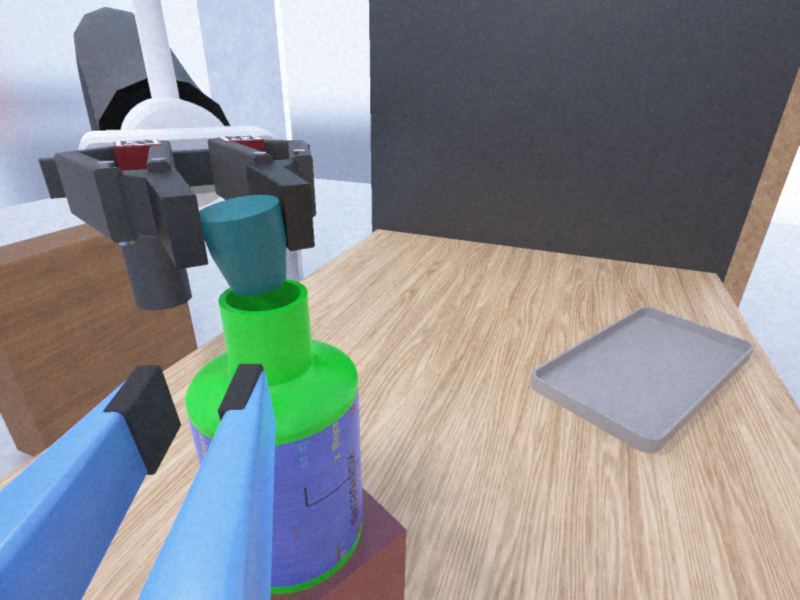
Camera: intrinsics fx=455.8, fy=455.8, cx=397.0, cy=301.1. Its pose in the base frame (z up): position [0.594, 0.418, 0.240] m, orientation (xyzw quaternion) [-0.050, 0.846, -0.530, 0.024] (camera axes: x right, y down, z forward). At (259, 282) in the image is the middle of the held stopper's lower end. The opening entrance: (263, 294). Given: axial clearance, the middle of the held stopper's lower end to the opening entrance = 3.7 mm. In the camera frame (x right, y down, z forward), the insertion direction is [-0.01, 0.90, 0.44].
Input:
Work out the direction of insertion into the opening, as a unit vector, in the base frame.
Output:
[0.00, 0.00, -1.00]
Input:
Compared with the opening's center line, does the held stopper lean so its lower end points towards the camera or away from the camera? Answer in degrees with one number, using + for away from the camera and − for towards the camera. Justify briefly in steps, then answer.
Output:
If it were straight, the held stopper would be seen about 67° from end-on
It's seen about 66° from end-on
Its rear end leans 67 - 66 = 1° towards the camera, so its lower end points away from the camera
Final answer: 1
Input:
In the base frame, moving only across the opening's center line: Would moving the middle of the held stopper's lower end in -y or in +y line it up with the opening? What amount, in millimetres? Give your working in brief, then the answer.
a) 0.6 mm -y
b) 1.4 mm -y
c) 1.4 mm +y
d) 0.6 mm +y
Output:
Move right ≈ 0.9 mm, along [-0.91, -0.41, 0.00]
Move away from the camera ≈ -1.9 mm, along [0.41, -0.91, 0.00]
y: 0.9 × -0.41 + -1.9 × -0.91 = 1.4 mm
Final answer: c
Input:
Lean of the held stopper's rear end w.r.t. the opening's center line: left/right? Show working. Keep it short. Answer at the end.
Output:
Lower end at (259, 282)
20 mm back along its center line: (241, 222)
If it were straight, that would be at (251, 220)
The difference has a component of 9.5 px left
At about 3.54 px/mm, that's 9.5 / 3.54 = 2.7 mm
Its rear end leans asin(2.7 / 20) = 8° that way, so its lower end points right
Final answer: Left
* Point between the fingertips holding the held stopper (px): (246, 225)
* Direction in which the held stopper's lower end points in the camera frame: [0.11, 0.86, 0.49]
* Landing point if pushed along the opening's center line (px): (260, 292)
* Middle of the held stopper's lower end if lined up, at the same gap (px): (262, 284)
